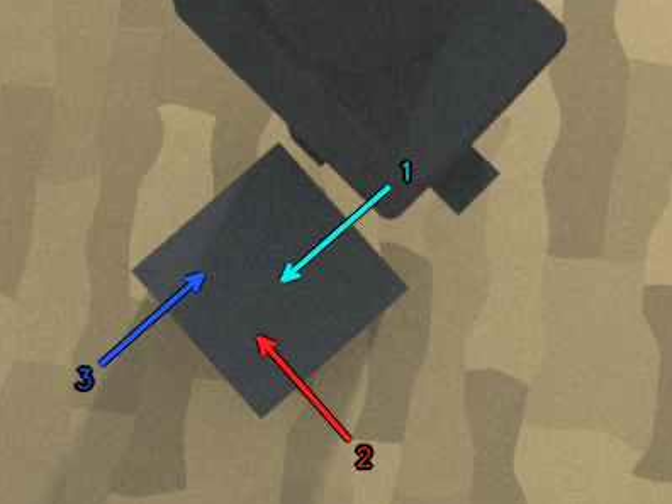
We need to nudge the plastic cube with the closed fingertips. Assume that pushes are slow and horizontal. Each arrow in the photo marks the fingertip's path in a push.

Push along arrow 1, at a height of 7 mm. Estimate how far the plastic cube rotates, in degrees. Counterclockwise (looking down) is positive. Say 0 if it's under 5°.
0
